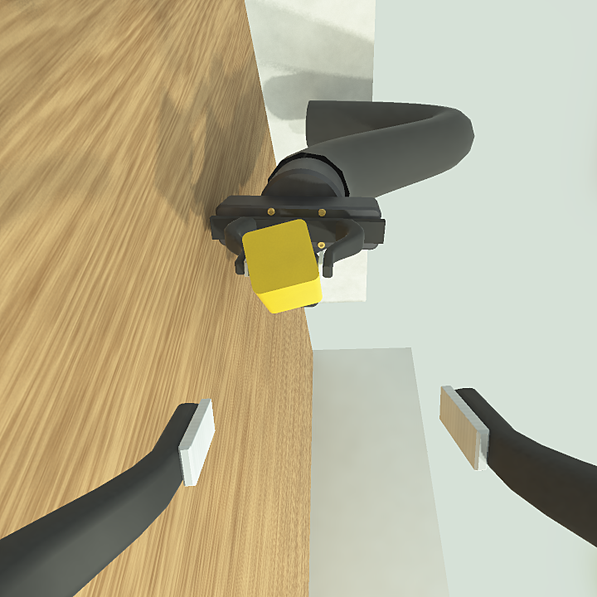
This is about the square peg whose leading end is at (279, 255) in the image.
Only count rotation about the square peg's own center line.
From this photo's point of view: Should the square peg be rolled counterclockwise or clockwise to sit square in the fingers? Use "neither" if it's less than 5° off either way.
Clockwise
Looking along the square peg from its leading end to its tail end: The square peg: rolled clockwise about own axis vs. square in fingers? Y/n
No
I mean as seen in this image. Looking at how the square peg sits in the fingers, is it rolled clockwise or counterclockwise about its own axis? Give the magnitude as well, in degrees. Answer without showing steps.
17° counterclockwise
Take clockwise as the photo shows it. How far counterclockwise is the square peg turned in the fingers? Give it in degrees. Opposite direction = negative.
17
